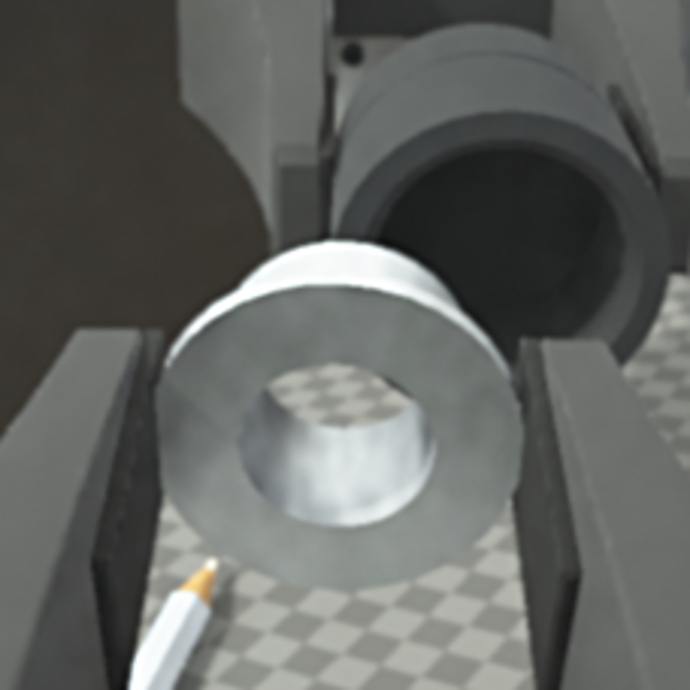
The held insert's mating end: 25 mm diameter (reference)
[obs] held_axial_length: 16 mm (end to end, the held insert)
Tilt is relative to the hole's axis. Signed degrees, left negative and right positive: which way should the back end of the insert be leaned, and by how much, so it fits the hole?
+2.4°
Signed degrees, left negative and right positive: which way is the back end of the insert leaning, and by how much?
-2.4°
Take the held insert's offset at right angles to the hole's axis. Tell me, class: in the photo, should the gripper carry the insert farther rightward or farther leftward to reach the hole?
It should carry it farther rightward.
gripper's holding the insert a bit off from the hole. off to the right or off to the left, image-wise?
to the left
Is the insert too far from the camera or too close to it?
Too close to the camera, by 3 mm.
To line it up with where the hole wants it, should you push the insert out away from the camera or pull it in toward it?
Push out
